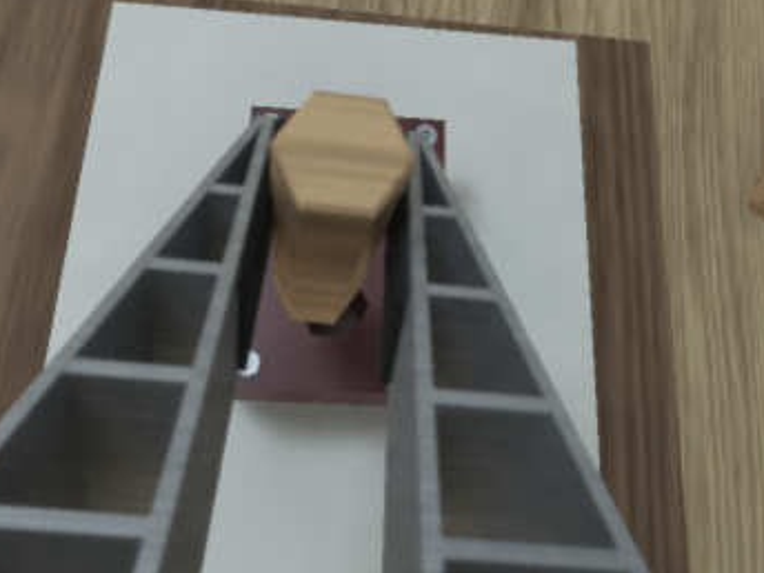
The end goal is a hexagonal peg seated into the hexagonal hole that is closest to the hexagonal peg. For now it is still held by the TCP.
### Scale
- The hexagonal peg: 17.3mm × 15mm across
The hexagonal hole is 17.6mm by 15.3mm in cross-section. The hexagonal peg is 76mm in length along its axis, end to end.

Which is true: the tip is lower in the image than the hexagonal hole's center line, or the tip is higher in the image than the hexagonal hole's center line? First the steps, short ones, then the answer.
Tip at [316, 285], hexagonal hole at [332, 303]
Gap along the axis ≈ 32.7 mm
Pushed straight in, it lands at [314, 313]
Its miss has a component of 10.6 px toward the bottom of the picture
Scale that way ≈ 4.15 px/mm
Offset = 10.6 / 4.15 = 2.6 mm
=> Lower
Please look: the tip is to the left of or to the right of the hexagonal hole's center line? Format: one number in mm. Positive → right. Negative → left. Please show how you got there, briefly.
Tip at [316, 285], hexagonal hole at [332, 303]
Gap along the axis ≈ 32.7 mm
Pushed straight in, it lands at [314, 313]
Its miss has a component of 18.3 px left
Scale that way ≈ 4.15 px/mm
Offset = 18.3 / 4.15 = 4.4 mm
=> -4.4
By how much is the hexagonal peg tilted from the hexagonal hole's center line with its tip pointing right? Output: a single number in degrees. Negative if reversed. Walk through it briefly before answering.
Tip at [316, 285]
50 mm back along its center line: [331, 214]
If it were straight, that would be at [322, 215]
The difference has a component of 8.7 px right
At about 6.9 px/mm, that's 8.7 / 6.9 = 1.3 mm
Its top leans asin(1.3 / 50) = 1° that way, so its tip points left
=> -1
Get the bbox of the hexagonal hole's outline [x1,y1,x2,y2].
[298, 271, 366, 335]
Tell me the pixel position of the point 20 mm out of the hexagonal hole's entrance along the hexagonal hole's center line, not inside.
[336, 286]
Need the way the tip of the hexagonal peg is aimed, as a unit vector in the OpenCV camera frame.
[-0.14, 0.36, 0.92]
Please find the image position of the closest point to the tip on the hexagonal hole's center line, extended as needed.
[338, 273]
